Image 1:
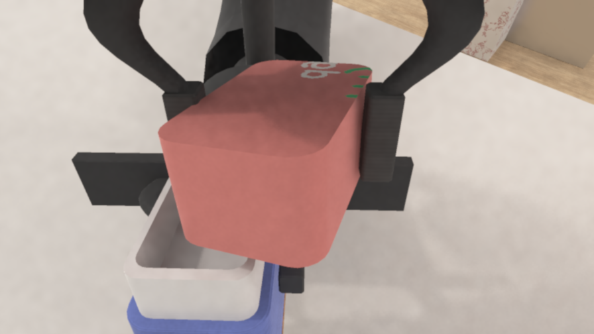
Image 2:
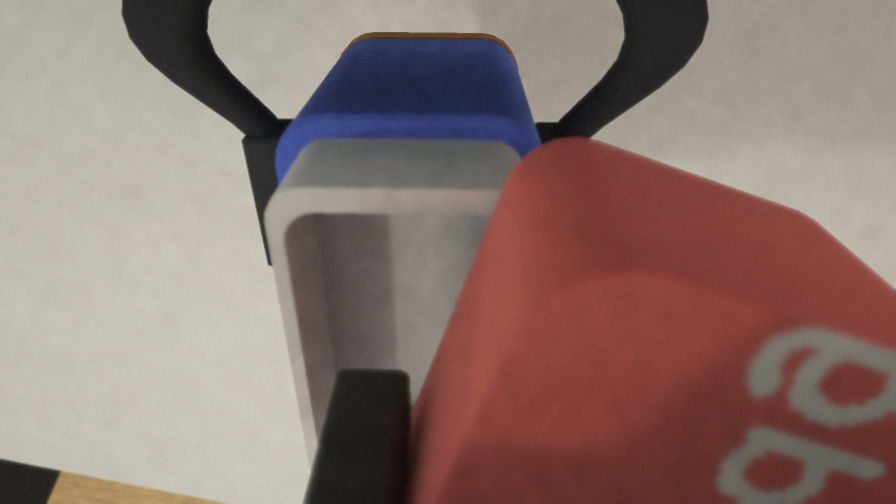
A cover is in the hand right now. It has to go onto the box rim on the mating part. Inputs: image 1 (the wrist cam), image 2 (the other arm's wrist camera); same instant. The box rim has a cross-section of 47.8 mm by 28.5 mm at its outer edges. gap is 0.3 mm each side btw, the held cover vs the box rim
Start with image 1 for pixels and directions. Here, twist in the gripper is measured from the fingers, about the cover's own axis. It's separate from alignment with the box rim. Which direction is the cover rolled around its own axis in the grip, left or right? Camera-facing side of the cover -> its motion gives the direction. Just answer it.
Left
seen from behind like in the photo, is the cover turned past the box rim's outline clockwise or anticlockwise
clockwise
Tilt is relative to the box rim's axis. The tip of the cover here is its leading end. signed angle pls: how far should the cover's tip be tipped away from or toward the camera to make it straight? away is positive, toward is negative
+4.0°
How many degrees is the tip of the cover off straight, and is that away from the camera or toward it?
4.0°, toward the camera
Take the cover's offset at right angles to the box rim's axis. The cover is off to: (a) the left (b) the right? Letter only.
b
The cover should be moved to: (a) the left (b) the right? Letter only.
a
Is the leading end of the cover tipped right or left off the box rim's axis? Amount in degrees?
1.8° right
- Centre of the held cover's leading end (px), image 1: (287, 186)
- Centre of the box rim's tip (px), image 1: (209, 204)
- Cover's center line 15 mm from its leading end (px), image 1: (283, 133)
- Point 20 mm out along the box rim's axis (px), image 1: (197, 138)
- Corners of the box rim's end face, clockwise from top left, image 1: (181, 154), (272, 155), (252, 281), (116, 277)
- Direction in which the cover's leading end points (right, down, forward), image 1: [0.05, 0.86, 0.51]
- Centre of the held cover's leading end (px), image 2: (579, 380)
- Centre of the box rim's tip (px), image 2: (405, 365)
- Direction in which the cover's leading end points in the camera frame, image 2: [0.07, -0.47, 0.88]
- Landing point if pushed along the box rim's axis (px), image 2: (573, 353)
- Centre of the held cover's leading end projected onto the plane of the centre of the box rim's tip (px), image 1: (288, 200)
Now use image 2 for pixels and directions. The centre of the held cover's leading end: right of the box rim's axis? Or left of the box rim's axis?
Right
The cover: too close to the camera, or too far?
Too close
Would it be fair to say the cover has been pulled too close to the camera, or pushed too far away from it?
pulled
